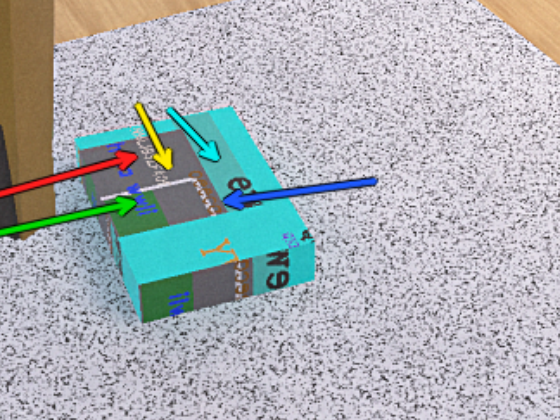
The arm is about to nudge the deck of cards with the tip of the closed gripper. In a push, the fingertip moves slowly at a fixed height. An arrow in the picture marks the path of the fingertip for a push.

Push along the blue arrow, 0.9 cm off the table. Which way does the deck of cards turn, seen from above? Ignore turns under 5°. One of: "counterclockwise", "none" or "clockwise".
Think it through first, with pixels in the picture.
The push goes from (374, 181) to (226, 201).
In the picture, it goes mostly left.
The center of mass is at (190, 206).
The push's line passes through the center of mass.
Pushing left, through the center of mass, slides it with almost no turn.
Answer: none
